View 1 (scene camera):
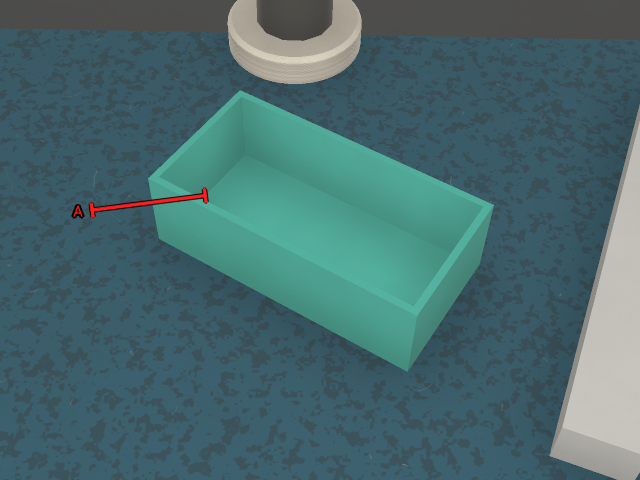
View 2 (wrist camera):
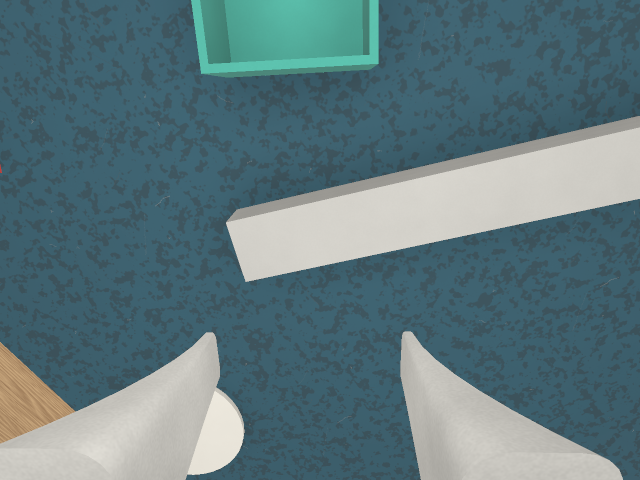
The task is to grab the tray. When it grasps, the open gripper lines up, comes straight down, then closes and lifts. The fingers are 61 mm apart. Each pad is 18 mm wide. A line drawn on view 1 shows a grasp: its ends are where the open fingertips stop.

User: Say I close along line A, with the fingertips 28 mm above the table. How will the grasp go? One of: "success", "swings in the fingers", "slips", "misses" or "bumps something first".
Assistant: success
